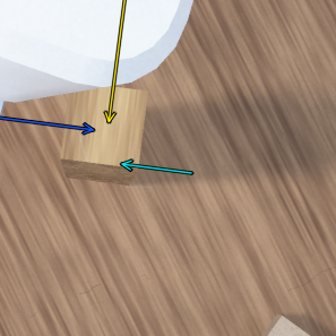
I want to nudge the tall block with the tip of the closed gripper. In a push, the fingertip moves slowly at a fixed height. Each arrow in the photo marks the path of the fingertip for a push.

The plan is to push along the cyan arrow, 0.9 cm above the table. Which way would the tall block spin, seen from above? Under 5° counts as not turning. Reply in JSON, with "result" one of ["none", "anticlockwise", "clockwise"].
{"result": "clockwise"}
